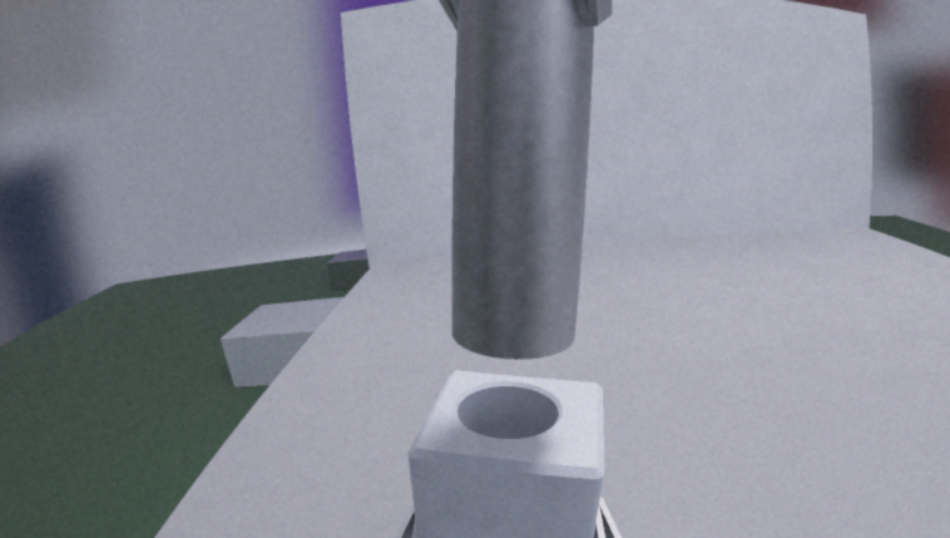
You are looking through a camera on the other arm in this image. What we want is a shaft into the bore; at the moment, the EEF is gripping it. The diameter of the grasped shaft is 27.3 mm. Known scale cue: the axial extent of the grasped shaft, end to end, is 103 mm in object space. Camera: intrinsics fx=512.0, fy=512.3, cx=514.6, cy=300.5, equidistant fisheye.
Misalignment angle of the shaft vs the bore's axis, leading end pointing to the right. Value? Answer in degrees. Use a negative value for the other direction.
-0.6

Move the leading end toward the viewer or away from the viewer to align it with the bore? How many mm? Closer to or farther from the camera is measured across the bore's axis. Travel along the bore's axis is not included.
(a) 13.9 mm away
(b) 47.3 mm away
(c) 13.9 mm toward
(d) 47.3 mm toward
a

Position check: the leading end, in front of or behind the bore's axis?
In front

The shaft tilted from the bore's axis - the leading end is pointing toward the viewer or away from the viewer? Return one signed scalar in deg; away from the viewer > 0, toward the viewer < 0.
-0.9

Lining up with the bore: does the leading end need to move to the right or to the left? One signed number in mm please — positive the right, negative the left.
-0.8

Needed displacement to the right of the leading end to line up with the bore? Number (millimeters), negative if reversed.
-0.8
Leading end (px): (513, 333)
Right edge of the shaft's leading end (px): (574, 335)
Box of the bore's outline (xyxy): [457, 383, 558, 436]
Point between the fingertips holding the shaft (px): (531, 25)
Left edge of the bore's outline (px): (457, 405)
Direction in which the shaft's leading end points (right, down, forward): [-0.04, 0.95, 0.32]
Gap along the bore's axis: 27.9 mm
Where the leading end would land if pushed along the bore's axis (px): (510, 437)
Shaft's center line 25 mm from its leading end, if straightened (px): (516, 221)
